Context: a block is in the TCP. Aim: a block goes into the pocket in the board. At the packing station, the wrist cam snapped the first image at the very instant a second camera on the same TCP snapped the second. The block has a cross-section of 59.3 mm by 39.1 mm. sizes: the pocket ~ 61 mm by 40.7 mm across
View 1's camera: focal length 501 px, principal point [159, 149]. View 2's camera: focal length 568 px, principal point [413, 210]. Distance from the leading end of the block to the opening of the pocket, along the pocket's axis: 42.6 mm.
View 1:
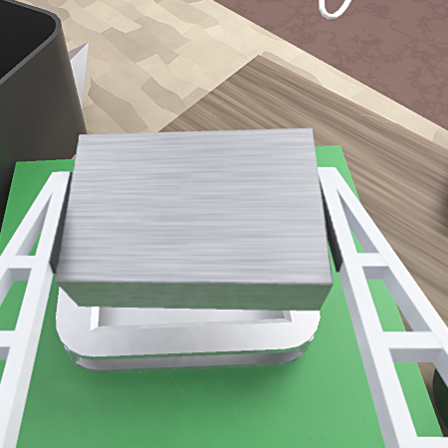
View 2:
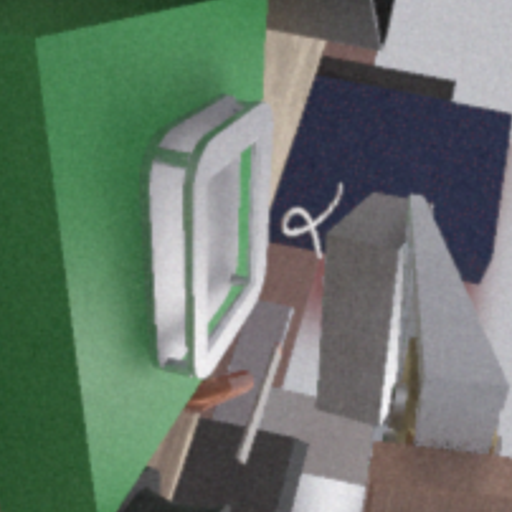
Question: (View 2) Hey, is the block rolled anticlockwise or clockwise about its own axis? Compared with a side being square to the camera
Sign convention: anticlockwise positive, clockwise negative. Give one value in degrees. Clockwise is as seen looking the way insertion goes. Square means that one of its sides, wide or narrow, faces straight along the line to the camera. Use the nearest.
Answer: 31
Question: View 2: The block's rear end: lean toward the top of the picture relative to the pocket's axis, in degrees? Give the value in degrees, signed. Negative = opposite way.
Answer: -1
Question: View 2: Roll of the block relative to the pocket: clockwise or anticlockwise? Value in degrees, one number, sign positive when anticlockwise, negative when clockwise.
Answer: -5
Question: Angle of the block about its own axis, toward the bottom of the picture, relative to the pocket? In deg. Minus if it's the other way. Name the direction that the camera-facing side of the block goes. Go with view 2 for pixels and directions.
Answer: -5
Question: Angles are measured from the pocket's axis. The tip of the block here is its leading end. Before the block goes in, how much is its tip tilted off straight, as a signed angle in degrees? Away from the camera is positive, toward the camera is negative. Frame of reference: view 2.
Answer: +10°
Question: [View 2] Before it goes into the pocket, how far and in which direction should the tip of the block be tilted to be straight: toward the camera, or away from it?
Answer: 10° toward the camera
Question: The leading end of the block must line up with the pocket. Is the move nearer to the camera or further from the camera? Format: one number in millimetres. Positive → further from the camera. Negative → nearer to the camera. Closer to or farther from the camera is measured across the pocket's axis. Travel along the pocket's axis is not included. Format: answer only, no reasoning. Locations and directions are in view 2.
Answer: 11
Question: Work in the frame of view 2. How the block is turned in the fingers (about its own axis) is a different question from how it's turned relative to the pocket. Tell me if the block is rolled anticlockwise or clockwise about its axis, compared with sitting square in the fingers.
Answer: clockwise
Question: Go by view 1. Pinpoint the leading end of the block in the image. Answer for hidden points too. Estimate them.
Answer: [196, 235]
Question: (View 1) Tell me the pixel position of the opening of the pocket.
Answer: [186, 264]
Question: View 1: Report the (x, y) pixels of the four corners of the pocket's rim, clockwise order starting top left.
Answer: [103, 219], [264, 211], [284, 316], [96, 324]
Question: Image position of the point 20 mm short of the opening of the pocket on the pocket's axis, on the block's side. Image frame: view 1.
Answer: [185, 233]
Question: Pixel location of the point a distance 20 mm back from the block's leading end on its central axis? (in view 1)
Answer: [190, 201]
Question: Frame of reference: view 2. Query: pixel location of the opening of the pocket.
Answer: [235, 241]
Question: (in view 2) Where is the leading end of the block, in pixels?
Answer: [345, 296]
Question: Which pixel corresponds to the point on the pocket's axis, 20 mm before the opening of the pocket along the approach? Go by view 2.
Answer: [291, 253]
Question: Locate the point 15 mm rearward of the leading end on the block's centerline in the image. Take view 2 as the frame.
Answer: [389, 306]
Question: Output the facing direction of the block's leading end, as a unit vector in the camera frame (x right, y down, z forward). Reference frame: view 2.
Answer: [-0.96, -0.19, 0.21]
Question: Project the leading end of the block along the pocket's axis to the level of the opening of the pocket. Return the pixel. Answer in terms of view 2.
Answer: [216, 270]
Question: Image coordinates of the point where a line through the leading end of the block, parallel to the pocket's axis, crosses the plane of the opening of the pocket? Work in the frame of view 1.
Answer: [196, 304]
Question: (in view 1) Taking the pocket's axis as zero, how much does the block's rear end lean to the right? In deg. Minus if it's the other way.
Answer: -4
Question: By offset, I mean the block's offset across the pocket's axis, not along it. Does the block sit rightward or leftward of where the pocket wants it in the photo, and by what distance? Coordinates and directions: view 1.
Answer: Rightward, 3 mm
